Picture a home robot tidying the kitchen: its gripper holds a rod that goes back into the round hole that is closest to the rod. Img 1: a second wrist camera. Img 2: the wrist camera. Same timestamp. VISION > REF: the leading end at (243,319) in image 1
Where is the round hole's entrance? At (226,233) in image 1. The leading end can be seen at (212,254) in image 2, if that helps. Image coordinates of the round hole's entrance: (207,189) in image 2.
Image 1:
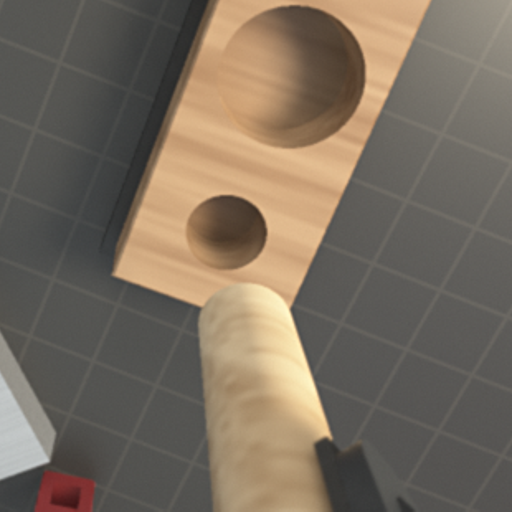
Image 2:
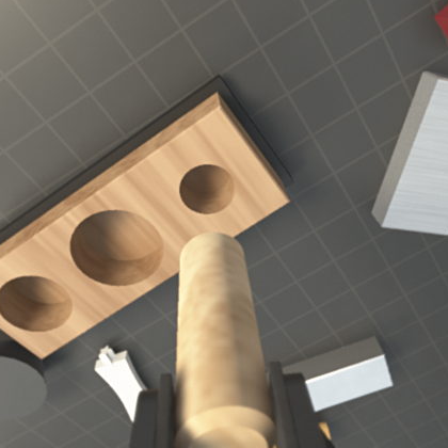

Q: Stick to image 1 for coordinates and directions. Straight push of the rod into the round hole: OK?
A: Yes. It's lined up and straight, so guide it straight in.
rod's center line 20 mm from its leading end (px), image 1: (257,385)
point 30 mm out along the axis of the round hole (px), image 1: (238,292)
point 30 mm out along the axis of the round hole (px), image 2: (210,234)
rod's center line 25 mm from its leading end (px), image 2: (217,318)
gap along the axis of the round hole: 40.4 mm
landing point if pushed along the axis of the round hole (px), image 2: (207,189)
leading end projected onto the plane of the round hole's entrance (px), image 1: (226,233)
